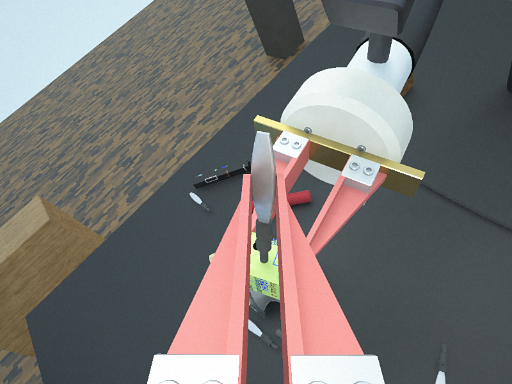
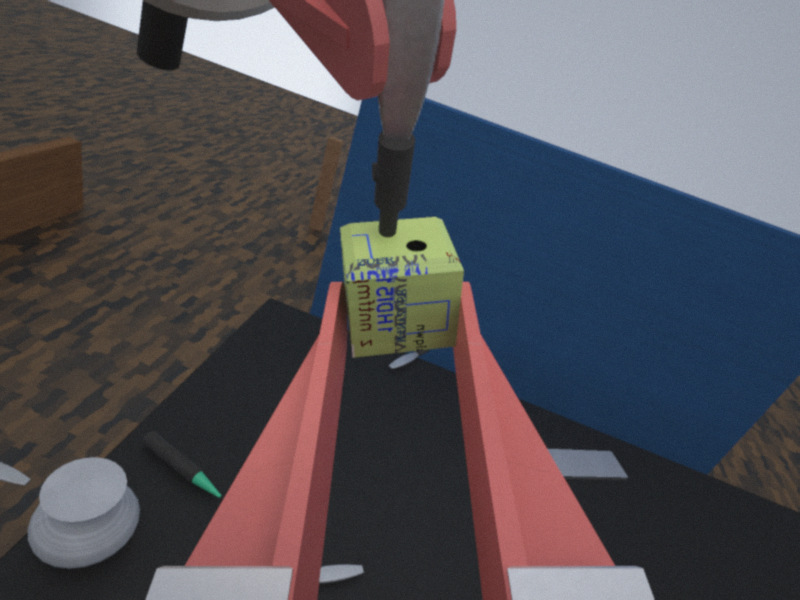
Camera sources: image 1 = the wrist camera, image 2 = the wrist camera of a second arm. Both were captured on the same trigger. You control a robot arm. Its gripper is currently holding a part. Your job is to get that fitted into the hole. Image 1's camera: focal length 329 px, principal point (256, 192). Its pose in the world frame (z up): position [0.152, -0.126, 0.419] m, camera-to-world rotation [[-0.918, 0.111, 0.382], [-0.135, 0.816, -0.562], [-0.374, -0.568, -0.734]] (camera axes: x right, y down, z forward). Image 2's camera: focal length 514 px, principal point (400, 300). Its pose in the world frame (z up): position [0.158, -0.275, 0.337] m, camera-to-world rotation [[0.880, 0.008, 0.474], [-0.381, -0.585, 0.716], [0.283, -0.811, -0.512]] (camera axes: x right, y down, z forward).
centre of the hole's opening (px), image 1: (257, 246)
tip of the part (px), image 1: (264, 260)
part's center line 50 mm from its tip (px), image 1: (263, 169)
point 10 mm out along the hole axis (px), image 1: (255, 236)
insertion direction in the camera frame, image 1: [0.08, 0.57, 0.81]
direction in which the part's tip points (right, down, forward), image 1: [0.02, 0.78, 0.63]
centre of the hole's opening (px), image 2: (416, 245)
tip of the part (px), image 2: (387, 231)
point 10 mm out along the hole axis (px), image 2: (417, 203)
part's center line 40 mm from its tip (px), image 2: (405, 53)
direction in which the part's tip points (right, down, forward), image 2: [-0.09, 0.58, 0.81]
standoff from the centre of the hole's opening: 0.6 mm
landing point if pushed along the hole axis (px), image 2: (387, 233)
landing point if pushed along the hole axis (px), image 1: (264, 260)

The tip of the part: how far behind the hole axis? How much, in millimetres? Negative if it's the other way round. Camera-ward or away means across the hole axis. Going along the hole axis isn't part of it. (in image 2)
4.8

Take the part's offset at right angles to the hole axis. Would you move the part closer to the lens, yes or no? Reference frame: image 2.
Yes

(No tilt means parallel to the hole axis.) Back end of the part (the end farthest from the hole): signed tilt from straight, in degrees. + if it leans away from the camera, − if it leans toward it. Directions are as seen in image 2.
-15°

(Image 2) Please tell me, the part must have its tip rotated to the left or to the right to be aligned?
To the right.

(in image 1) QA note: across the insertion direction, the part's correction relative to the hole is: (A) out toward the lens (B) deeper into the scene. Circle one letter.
B

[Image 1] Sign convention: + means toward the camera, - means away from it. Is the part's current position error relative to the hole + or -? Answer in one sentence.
The error is +.

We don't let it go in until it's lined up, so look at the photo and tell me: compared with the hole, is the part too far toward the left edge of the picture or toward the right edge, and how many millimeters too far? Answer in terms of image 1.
Toward the right edge, 2.0 mm
